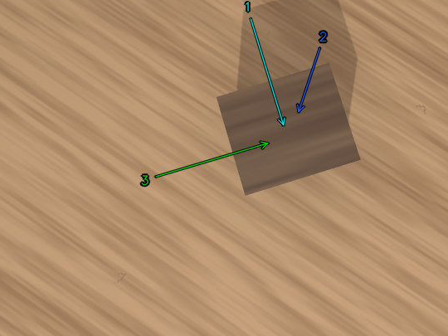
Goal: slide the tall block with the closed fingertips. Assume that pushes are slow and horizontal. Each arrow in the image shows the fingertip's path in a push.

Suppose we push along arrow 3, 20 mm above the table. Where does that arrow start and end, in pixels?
From (155, 176) to (267, 143)

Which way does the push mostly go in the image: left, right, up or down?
right

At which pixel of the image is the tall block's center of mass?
(288, 134)

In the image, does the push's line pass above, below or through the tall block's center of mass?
Through it

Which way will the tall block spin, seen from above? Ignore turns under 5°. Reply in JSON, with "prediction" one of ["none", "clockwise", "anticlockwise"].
{"prediction": "none"}
